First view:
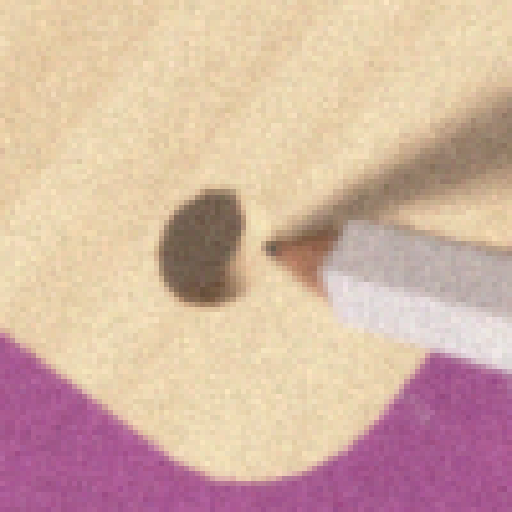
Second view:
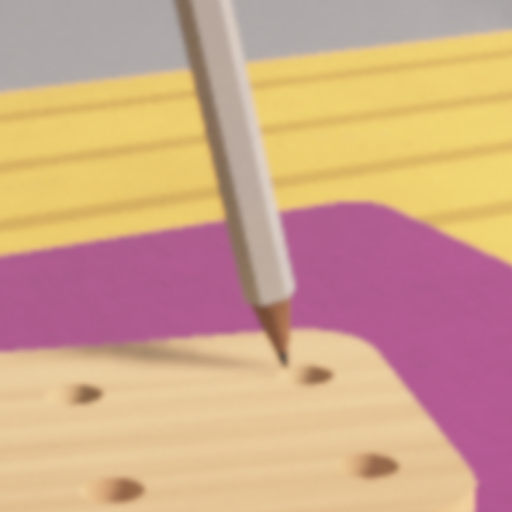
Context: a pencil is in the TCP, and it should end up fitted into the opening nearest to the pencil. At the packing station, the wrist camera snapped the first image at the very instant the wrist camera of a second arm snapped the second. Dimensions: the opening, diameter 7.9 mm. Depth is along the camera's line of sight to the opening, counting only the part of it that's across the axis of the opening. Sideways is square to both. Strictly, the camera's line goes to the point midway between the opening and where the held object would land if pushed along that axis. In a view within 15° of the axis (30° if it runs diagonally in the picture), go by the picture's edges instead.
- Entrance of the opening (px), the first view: (214, 248)
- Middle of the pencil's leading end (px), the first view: (266, 247)
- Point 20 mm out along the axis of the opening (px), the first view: (359, 351)
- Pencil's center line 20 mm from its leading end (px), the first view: (462, 297)
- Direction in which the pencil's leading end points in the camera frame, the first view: [-0.61, -0.24, 0.76]
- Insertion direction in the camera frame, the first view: [-0.47, -0.39, 0.79]
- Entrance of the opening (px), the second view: (305, 375)
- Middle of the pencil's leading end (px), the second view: (285, 367)
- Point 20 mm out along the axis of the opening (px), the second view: (306, 235)
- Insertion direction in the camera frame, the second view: [-0.02, 0.89, 0.45]
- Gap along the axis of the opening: 0 mm
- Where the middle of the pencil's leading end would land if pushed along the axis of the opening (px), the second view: (286, 369)
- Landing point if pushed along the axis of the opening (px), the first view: (264, 246)

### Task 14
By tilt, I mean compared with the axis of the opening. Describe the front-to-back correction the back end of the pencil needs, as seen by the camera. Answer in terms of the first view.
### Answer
Leaning toward the camera

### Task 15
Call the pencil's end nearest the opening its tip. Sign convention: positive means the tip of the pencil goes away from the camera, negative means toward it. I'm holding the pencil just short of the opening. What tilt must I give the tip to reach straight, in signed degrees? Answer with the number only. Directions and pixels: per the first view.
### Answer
3

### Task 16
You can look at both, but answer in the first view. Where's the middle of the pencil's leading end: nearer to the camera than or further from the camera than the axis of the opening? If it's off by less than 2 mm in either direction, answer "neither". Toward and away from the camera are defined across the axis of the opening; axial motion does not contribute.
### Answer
Further

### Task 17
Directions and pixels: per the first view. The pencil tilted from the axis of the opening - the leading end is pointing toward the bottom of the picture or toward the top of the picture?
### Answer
Down

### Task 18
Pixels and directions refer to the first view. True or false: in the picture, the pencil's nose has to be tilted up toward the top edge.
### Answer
True

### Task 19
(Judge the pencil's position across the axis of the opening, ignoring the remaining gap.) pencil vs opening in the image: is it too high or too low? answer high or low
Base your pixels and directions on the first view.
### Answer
high

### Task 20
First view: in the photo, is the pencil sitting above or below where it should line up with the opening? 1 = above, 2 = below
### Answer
1

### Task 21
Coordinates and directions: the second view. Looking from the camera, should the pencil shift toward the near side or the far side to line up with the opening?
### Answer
Near side
